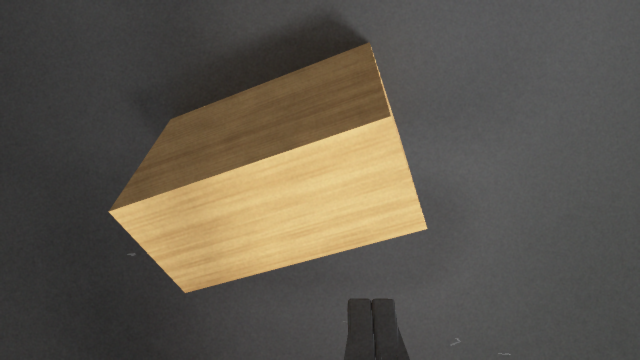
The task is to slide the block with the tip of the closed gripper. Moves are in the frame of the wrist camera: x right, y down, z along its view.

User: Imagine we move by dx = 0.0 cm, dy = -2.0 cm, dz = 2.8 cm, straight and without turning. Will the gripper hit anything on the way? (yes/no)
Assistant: yes

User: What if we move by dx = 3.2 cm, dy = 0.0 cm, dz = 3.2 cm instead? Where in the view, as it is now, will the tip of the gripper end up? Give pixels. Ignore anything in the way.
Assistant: (438, 279)

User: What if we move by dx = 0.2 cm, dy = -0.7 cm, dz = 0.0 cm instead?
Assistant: (376, 281)

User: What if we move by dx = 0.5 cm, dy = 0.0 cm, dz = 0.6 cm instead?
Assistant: (381, 298)

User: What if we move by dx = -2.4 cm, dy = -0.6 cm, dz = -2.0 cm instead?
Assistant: (290, 306)

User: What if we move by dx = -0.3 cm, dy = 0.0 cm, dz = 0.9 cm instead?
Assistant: (357, 296)
